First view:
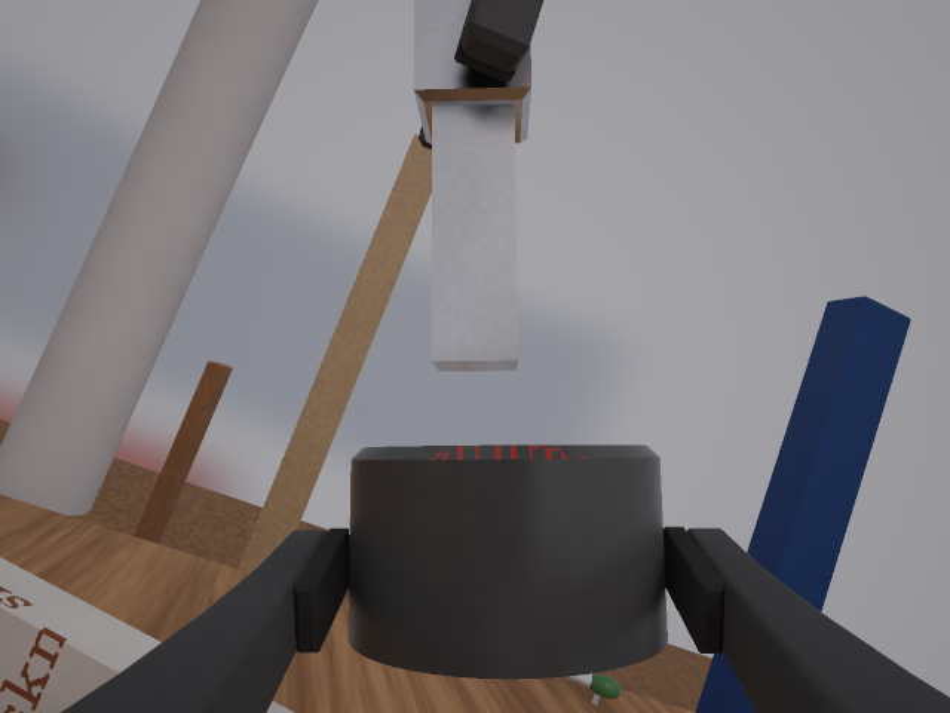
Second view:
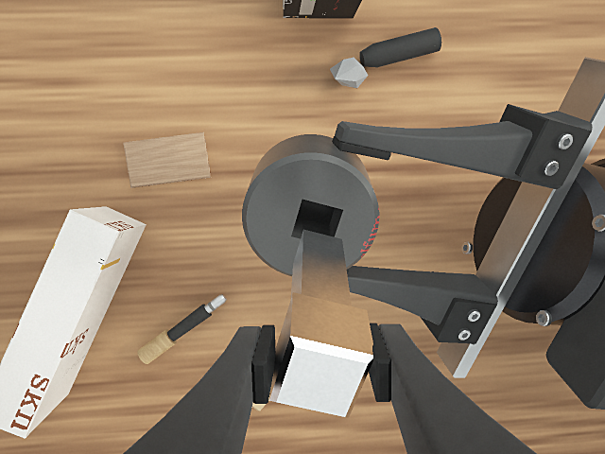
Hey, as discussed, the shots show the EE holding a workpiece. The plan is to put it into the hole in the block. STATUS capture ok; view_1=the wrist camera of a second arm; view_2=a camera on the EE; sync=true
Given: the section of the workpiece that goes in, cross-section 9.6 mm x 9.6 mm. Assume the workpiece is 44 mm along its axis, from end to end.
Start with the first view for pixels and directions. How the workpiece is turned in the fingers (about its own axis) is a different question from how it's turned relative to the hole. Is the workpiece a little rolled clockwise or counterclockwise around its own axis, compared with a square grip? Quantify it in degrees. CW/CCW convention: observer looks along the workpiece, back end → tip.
17° clockwise
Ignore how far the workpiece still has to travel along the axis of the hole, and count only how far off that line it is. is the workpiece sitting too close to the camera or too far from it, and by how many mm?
too close to the camera, 0.8 mm
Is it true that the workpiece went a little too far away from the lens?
No
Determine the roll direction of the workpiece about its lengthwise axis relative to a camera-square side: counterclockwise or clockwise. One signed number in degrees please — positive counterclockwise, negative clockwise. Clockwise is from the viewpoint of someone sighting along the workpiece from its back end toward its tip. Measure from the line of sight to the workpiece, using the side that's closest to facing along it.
-2
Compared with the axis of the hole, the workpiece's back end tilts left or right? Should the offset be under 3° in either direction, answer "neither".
neither
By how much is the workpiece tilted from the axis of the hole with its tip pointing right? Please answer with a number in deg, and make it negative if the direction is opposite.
0
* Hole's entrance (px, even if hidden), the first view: [504, 446]
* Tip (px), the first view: [476, 366]
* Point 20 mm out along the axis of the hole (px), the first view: [502, 278]
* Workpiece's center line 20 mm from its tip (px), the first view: [475, 202]
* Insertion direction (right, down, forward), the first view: [0.01, 0.99, -0.14]
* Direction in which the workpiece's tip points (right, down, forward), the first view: [0.01, 0.99, -0.14]
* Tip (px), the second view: [317, 251]
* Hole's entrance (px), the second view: [316, 223]
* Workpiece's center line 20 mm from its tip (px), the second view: [318, 297]
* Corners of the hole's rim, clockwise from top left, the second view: [302, 198], [343, 209], [331, 246], [291, 236]
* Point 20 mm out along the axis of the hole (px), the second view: [318, 260]
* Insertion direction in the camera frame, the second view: [0.02, -0.42, 0.91]
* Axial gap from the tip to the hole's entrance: 9.3 mm
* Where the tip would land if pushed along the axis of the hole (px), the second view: [316, 234]
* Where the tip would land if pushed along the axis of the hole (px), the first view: [477, 446]
